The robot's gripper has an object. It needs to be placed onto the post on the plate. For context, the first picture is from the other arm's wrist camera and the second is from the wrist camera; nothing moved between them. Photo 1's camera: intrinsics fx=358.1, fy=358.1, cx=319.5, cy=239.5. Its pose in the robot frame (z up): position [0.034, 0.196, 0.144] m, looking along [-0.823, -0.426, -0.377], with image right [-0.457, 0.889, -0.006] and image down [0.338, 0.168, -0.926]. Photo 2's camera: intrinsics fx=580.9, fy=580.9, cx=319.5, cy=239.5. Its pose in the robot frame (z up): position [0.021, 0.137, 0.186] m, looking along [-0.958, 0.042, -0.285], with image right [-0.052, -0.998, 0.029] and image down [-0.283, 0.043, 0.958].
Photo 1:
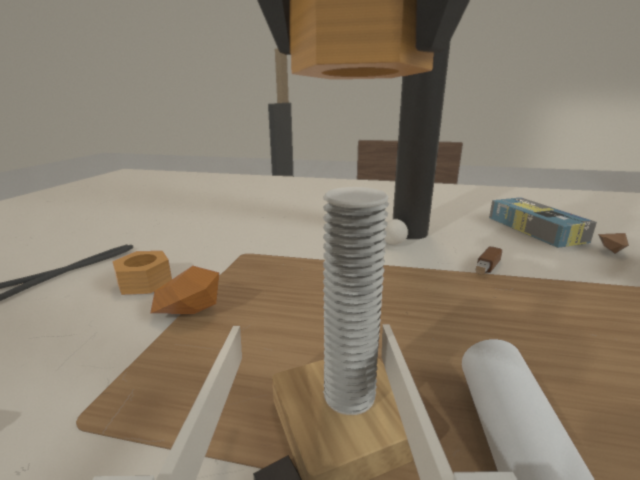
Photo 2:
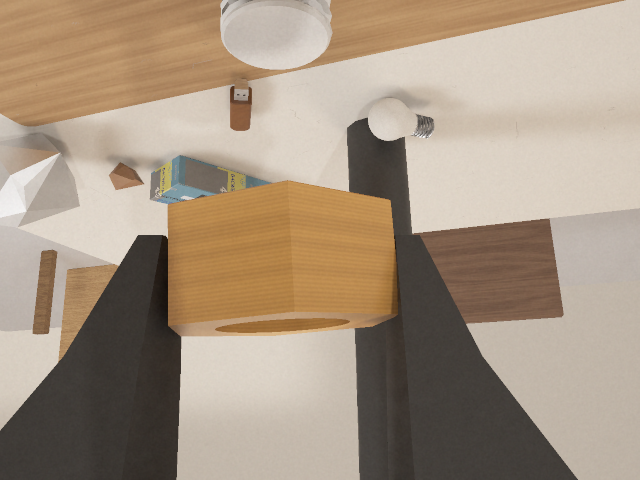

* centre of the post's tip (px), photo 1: [356, 194]
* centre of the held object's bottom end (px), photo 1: [359, 72]
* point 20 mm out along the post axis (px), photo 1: [357, 136]
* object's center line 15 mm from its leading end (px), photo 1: [361, 18]
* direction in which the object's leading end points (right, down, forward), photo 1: [0.01, 0.95, 0.32]
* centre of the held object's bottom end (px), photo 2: [277, 218]
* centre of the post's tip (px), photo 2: [276, 40]
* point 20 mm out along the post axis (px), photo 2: [276, 126]
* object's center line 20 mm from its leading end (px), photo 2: [282, 323]
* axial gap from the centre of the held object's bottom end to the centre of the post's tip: 0.0396 m
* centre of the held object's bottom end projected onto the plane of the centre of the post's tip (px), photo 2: [276, 40]
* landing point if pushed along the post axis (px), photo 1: [355, 194]

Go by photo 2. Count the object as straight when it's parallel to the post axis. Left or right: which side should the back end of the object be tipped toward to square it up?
Left

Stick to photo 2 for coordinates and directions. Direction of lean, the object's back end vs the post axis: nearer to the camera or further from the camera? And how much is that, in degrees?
further, 3°

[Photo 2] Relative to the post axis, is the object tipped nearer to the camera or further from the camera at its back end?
further
